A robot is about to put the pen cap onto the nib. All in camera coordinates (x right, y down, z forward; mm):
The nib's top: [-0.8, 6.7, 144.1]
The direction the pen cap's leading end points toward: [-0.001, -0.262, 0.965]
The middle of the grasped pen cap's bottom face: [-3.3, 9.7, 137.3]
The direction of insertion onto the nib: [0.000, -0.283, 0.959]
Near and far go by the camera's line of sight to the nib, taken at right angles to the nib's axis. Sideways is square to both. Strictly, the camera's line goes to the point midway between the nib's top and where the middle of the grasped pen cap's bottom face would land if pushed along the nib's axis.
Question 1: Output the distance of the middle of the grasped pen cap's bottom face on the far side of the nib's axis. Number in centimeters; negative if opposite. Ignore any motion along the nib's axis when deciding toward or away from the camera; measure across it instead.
0.11
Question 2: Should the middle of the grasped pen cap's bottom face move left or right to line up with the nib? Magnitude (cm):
0.25 cm right
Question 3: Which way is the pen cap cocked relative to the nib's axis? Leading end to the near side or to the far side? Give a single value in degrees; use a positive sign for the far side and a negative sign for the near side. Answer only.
1
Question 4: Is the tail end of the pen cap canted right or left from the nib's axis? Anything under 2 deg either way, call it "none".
none
